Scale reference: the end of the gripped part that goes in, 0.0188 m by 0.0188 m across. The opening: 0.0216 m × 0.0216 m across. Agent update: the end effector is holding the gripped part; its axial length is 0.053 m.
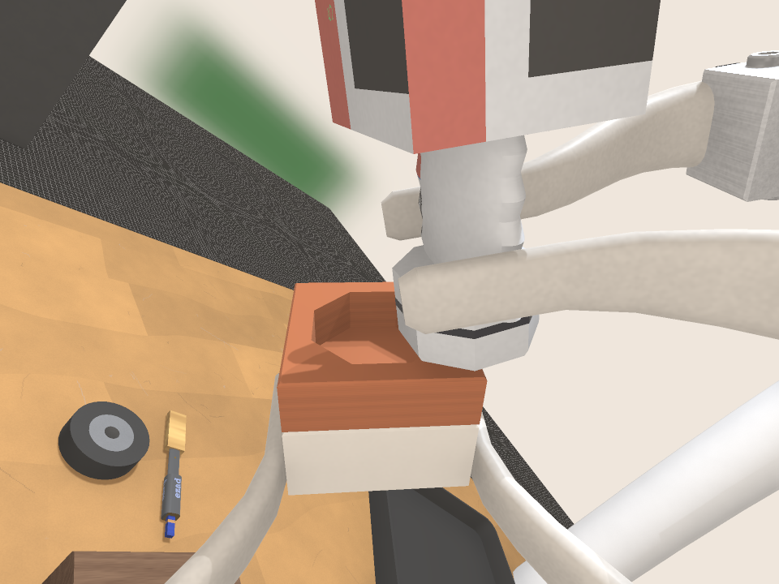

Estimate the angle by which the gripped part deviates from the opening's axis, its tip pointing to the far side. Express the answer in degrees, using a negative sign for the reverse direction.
-2

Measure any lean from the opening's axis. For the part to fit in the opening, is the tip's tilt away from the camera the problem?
No

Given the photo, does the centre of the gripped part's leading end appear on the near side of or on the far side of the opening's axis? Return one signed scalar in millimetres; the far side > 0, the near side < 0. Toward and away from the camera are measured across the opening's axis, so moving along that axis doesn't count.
-7.8

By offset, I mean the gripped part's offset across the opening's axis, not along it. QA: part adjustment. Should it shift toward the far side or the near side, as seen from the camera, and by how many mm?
Far side, 7.8 mm

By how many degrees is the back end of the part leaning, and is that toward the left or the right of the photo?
8°, toward the left.

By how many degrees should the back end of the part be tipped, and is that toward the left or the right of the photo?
8°, toward the right.
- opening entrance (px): [377, 323]
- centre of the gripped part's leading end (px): [468, 331]
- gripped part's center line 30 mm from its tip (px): [461, 116]
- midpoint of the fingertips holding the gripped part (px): [391, 253]
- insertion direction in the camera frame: [-0.04, 0.87, 0.49]
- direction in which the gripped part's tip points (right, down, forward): [0.10, 0.89, 0.45]
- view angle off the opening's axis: 57 degrees
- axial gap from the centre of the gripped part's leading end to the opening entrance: 5.1 mm
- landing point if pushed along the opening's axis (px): [464, 359]
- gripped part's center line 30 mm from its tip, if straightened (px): [498, 117]
